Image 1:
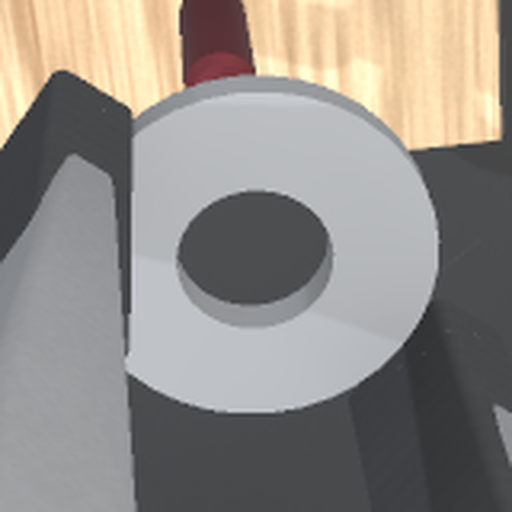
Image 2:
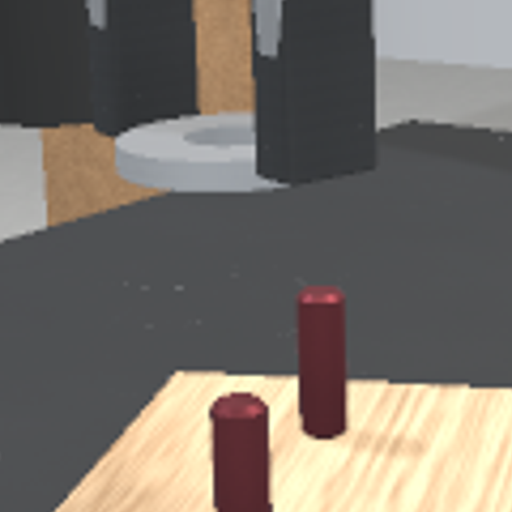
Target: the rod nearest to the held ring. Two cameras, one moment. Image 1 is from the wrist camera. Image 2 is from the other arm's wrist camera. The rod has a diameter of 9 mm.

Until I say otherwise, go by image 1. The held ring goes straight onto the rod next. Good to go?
Yes. It's lined up and straight, so guide it straight on.

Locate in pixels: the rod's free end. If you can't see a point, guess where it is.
(221, 91)

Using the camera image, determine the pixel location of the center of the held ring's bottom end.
(251, 239)

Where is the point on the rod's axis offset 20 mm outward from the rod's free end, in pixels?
(230, 162)

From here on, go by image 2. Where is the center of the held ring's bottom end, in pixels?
(235, 165)

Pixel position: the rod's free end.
(238, 400)

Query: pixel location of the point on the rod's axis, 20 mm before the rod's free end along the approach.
(233, 275)

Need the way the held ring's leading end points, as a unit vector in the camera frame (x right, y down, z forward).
[0.06, 0.96, 0.26]

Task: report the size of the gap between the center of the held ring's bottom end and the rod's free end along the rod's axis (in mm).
37.2 mm

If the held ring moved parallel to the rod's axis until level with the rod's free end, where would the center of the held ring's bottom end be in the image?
(245, 401)

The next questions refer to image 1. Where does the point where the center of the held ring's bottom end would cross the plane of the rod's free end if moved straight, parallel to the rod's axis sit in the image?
(231, 93)
